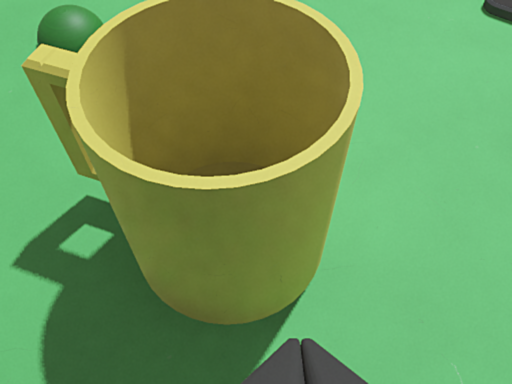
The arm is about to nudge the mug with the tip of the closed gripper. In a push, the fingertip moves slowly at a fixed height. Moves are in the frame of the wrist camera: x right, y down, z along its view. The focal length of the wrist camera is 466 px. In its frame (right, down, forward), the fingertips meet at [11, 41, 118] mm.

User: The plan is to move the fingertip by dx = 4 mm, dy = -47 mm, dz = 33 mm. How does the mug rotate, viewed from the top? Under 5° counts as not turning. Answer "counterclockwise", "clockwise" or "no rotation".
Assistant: counterclockwise

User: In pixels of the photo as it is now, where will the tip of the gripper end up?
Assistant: [300, 175]

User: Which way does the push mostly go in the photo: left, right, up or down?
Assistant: up

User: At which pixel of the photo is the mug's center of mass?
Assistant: [211, 177]

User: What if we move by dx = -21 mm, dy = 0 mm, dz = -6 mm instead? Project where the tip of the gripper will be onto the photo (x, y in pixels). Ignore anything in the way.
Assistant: [215, 364]
